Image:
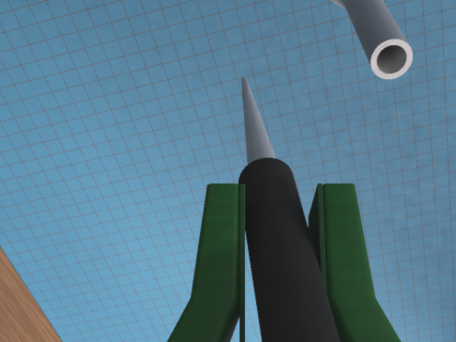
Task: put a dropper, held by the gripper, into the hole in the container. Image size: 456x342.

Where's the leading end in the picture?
(243, 78)
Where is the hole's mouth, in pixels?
(391, 59)
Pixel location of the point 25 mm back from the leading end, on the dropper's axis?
(255, 133)
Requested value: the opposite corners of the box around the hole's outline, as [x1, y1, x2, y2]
[376, 45, 406, 73]
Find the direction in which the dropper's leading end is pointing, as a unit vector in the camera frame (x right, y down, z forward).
[-0.08, -0.63, 0.77]
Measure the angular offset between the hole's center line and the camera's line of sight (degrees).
26
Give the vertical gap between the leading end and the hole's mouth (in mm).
6
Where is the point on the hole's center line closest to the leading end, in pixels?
(397, 70)
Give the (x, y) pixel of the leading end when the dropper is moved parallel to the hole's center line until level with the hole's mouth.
(243, 67)
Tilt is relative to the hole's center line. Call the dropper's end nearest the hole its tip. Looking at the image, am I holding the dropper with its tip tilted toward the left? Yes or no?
Yes
